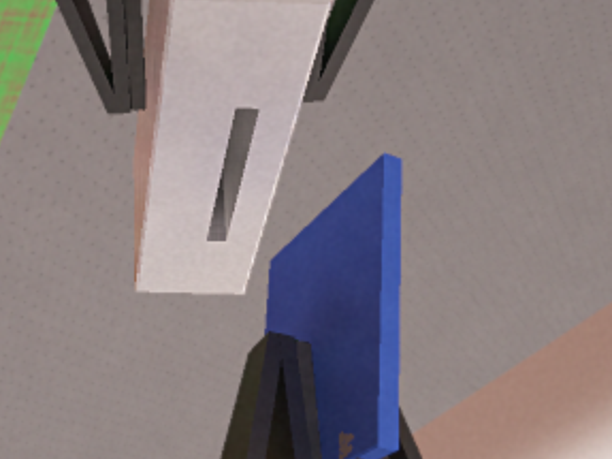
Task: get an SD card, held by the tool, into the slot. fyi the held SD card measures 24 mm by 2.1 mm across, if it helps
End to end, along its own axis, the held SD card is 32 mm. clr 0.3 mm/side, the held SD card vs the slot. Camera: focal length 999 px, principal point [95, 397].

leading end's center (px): [329, 212]
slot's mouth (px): [230, 180]
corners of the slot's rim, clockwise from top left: [235, 107], [259, 108], [226, 241], [206, 240]
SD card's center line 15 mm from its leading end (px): [324, 331]
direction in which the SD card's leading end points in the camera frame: [0.13, -0.91, 0.39]
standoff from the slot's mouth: 8.0 mm
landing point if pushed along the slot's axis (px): [323, 156]
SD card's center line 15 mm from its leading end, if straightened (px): [343, 328]
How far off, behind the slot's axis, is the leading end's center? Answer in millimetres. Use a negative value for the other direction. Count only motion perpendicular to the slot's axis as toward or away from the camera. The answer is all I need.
-2.1
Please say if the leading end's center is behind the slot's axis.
no
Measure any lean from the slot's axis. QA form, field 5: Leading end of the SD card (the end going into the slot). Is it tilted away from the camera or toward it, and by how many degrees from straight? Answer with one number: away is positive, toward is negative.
-2°
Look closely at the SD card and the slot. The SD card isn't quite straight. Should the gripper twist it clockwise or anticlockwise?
anticlockwise
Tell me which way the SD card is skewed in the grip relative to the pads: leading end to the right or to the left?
right
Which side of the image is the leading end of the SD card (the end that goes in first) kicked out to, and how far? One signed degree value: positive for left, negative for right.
-7°
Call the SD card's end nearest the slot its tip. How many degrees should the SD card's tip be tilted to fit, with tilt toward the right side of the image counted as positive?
-7°
